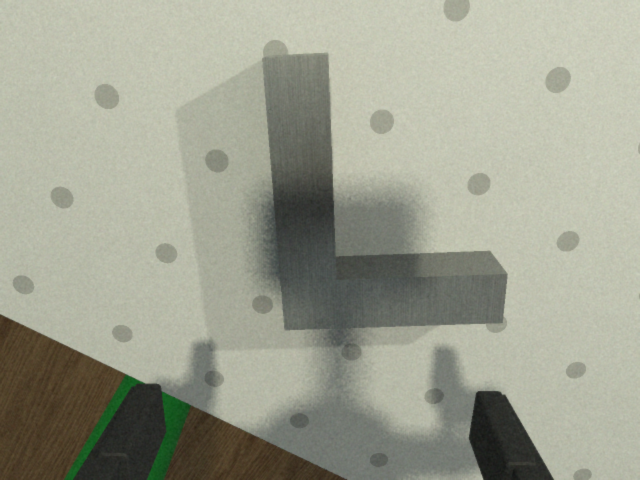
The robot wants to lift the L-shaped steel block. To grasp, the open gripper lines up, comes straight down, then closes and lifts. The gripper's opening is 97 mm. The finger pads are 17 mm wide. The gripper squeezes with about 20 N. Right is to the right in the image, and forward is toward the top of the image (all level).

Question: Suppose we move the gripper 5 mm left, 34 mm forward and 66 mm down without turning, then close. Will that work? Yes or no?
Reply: Yes
